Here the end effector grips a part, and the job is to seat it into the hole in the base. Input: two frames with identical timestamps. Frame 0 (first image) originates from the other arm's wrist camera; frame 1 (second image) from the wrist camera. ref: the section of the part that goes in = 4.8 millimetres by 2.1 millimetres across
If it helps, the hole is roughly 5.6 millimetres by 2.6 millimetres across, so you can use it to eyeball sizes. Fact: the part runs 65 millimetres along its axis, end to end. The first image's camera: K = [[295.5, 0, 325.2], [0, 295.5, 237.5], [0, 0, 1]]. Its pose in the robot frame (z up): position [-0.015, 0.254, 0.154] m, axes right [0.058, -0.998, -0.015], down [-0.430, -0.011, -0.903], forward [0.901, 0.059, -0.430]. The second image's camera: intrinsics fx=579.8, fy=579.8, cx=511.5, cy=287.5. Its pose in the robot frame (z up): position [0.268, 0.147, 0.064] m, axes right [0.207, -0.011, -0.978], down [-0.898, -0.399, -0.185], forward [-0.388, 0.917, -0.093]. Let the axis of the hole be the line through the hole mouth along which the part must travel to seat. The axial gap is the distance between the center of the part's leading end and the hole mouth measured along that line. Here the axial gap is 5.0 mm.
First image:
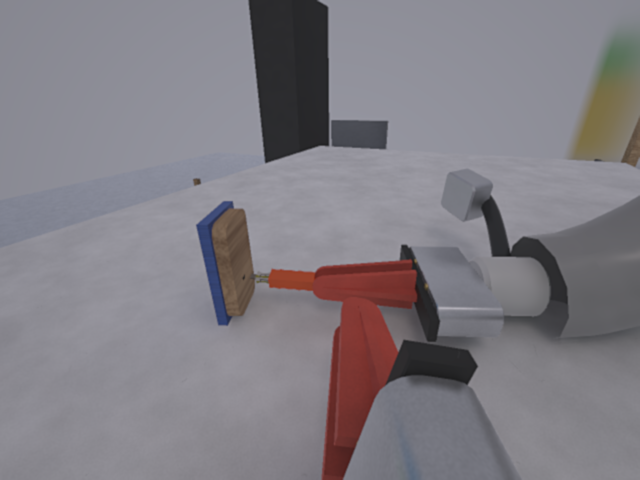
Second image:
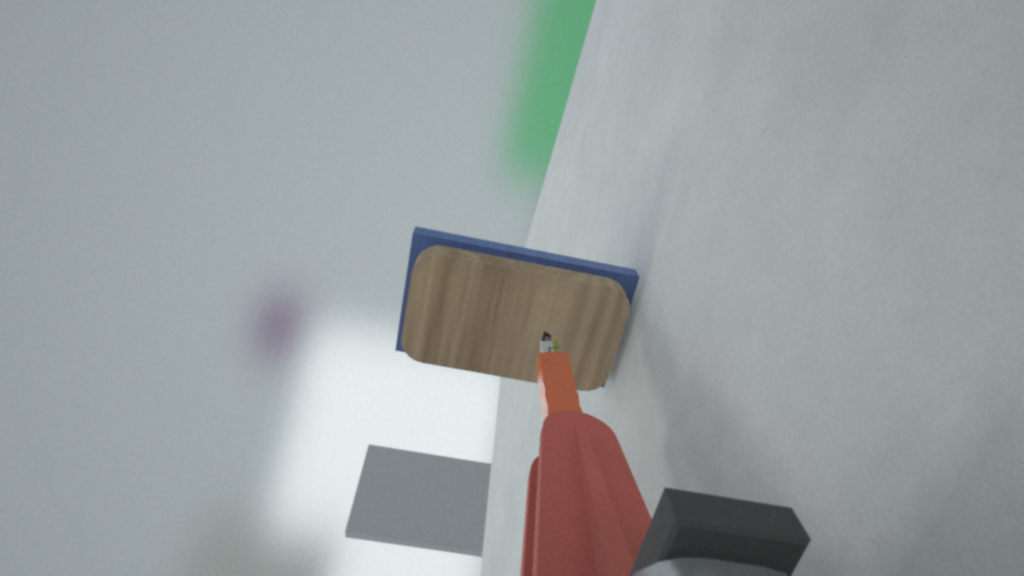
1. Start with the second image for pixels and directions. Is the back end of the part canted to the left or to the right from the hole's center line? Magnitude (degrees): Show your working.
Tip at (548, 341)
30 mm back along its center line: (557, 394)
If it were straight, that would be at (555, 389)
The difference has a component of 2.1 px to the right
At about 3.32 px/mm, that's 2.1 / 3.32 = 0.6 mm
Its back end leans asin(0.6 / 30) = 1° that way, so its tip points to the left
Final answer: right, 1°

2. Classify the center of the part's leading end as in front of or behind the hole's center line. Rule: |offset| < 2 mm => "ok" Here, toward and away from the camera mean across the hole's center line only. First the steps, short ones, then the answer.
The second image: tip at (548, 341), hole at (546, 338)
The first image: tip at (250, 276), hole at (243, 277)
Let g be the gap along the axis, d the offset away from the second image's camera, and s the offset to the right in the second image
s ≈ 0.6 mm
In the second image it looks 1.1 mm out along the axis: 0.48 g + 0.88 d = 1.1
In the first image it looks 5.2 mm out along the axis: 0.95 g - 0.19 d + 0.26 s = 5.2
Solving: g = 5.0 mm, d = -1.5 mm
Final answer: ok

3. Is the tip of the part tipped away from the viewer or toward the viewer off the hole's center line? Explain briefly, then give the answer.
If it were straight, the part would be seen about 29° from end-on
It's seen about 32° from end-on
Its back end leans 32 - 29 = 3° away from the viewer, so its tip points toward the viewer
Final answer: toward

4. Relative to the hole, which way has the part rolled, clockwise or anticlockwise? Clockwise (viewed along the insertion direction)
anticlockwise
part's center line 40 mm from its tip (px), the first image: (301, 280)
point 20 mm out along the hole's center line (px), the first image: (269, 278)
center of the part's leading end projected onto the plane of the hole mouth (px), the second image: (547, 335)
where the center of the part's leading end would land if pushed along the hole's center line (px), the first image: (244, 276)
